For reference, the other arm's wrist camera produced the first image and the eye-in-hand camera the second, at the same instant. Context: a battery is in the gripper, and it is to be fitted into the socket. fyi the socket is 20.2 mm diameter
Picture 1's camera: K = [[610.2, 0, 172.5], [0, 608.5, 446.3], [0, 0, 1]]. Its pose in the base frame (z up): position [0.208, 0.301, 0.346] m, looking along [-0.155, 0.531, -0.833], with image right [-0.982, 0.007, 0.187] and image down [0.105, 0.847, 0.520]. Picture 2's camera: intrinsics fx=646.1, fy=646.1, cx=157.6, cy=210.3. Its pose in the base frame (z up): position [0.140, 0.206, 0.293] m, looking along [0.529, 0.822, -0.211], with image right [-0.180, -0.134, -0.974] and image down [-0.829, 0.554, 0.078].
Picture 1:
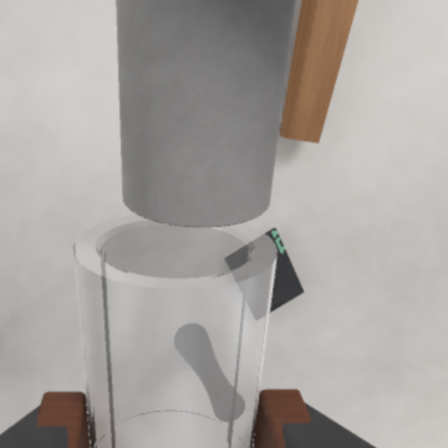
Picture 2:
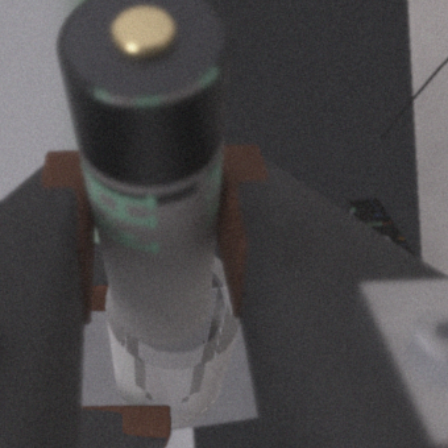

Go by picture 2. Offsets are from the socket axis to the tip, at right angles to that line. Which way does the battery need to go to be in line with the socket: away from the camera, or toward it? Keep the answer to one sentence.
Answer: It needs to go away from the camera.
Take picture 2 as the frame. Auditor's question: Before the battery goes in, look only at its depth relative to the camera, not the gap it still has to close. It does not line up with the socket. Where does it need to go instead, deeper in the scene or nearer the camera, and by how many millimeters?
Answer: Deeper in the scene, 2.6 mm
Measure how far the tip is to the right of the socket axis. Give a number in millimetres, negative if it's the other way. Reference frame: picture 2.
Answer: -2.4
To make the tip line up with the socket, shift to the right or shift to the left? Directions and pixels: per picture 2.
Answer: right
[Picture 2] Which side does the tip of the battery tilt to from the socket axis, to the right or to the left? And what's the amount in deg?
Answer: 2° right
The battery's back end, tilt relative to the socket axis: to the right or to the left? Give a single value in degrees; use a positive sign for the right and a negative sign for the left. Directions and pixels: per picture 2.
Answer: -2
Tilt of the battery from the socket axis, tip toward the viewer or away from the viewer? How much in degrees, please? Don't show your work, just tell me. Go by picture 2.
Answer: 0°
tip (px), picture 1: (195, 200)
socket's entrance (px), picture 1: (175, 245)
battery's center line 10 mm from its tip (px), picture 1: (200, 111)
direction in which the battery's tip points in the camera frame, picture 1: [-0.02, 0.75, 0.66]
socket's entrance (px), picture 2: (174, 302)
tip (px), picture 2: (161, 299)
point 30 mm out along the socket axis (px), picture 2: (180, 224)
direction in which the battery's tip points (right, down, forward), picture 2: [0.03, 0.54, 0.84]
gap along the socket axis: 6.7 mm
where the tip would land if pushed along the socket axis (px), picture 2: (161, 314)
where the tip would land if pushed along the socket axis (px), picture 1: (193, 253)
